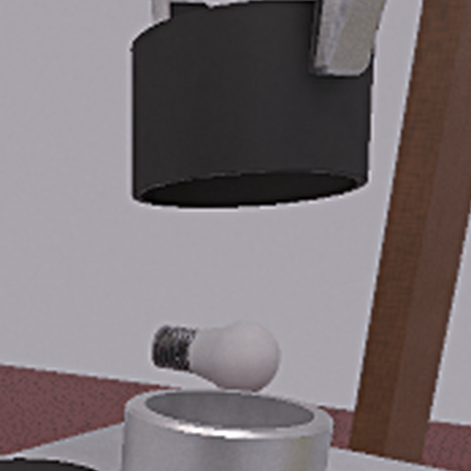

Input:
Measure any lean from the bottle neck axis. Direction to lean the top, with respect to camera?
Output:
Toward the camera.

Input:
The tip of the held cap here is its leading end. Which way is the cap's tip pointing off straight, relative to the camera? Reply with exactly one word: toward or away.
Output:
toward

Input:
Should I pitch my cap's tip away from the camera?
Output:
Yes.

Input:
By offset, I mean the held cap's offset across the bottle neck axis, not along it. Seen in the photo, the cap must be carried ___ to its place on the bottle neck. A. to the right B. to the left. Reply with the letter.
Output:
A

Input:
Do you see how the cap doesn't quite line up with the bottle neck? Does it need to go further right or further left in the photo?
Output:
It needs to go further right.

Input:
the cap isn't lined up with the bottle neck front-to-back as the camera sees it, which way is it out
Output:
back, away from the camera

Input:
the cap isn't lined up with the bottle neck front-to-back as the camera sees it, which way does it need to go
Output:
forward, toward the camera

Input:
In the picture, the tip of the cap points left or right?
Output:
right

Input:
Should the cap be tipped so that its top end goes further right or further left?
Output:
right

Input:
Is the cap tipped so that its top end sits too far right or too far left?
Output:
left
